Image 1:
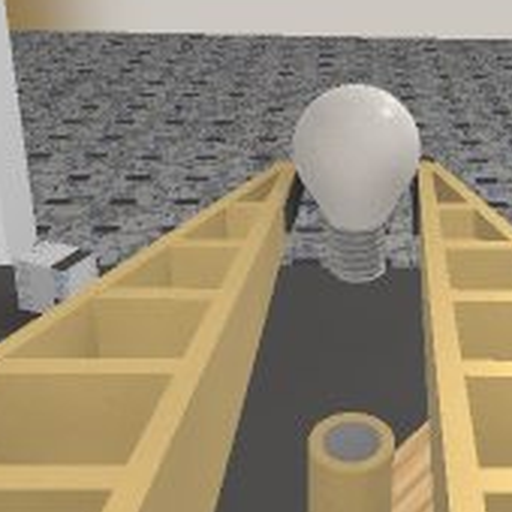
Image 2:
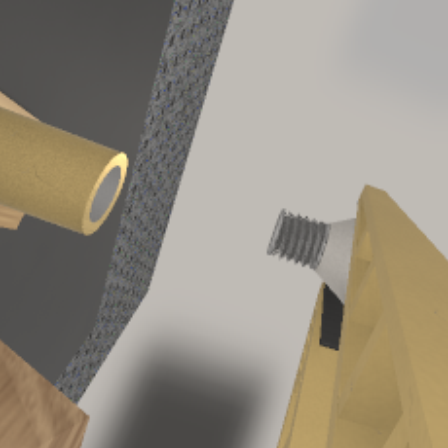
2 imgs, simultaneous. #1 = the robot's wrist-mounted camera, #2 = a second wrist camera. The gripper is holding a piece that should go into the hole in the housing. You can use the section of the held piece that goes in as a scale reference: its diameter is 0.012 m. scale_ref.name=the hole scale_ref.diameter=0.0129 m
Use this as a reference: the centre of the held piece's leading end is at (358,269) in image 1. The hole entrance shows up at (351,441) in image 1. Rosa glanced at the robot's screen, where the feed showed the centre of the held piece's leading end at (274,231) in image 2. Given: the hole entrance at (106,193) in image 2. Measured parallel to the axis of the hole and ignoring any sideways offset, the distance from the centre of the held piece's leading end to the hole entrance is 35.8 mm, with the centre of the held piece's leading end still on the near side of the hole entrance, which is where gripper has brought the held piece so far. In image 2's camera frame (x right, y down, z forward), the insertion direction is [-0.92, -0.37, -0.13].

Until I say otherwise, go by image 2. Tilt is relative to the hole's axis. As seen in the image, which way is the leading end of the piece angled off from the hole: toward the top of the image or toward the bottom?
bottom

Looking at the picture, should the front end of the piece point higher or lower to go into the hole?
higher

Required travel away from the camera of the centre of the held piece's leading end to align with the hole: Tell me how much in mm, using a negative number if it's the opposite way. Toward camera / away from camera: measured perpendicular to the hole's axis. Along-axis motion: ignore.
-8.7

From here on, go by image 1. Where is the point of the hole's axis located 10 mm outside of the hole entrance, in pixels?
(352,402)

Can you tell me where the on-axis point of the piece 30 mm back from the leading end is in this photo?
(356,133)

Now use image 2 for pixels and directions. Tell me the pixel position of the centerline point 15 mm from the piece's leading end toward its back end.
(333,250)

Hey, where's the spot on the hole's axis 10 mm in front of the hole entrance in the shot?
(152,210)

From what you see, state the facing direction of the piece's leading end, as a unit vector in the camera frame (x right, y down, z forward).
[-0.93, -0.33, -0.15]

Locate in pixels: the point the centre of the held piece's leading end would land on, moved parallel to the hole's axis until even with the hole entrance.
(126,175)

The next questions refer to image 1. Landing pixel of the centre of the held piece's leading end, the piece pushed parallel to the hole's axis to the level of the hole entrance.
(355,410)
